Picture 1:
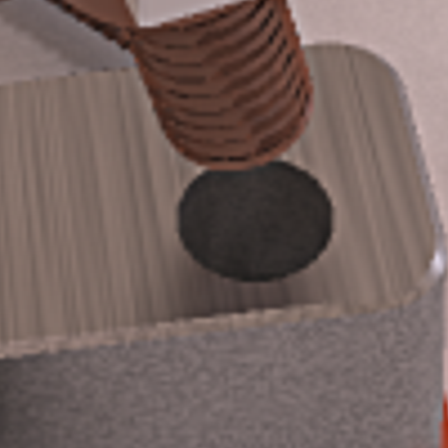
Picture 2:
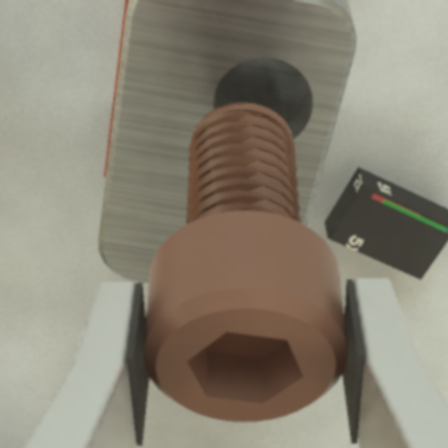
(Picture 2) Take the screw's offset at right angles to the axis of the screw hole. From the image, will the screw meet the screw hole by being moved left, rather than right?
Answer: No
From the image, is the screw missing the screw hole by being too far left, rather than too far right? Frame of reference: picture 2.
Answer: Yes
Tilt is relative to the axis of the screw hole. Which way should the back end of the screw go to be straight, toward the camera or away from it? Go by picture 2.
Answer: Toward the camera, by 10.0°.
